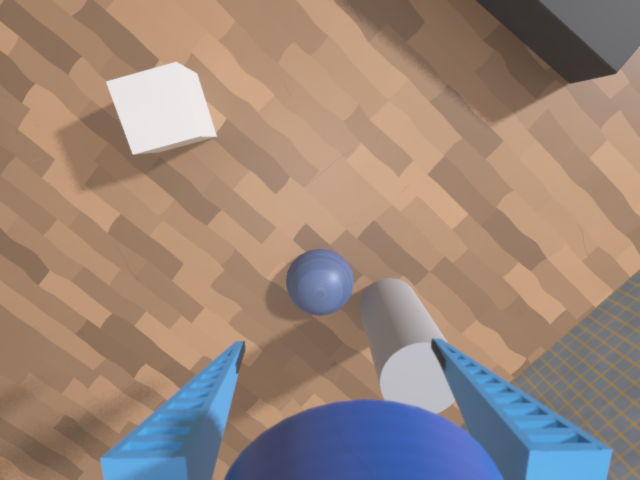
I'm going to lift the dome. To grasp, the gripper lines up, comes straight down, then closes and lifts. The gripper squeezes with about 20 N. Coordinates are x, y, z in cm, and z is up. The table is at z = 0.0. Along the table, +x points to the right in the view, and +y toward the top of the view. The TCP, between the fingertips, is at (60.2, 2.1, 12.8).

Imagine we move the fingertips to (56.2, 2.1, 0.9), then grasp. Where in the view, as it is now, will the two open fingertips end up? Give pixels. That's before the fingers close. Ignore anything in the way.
(217, 262) and (329, 261)

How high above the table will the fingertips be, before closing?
0.9 cm

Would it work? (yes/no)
no

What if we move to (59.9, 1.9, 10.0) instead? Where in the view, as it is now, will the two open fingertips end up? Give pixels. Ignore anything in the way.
(249, 319) and (410, 317)

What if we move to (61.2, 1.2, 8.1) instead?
(278, 316) and (424, 314)

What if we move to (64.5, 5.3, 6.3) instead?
(338, 237) and (478, 235)

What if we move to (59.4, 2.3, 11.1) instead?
(234, 322) and (403, 319)
